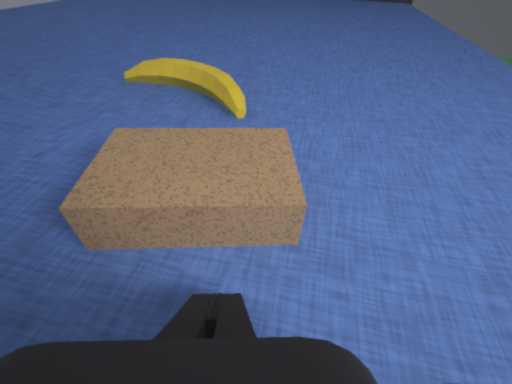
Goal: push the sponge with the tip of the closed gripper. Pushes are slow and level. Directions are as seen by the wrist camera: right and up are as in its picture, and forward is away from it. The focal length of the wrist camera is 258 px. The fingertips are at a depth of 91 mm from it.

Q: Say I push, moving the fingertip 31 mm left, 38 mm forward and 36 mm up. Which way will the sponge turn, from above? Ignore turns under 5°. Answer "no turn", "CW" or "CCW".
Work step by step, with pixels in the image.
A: The push goes from [217, 311] to [167, 205].
In the image, it goes mostly up.
The center of mass is at [199, 181].
The push's line passes left of the center of mass.
Pushing up, left of the center of mass, turns it clockwise.
Answer: CW
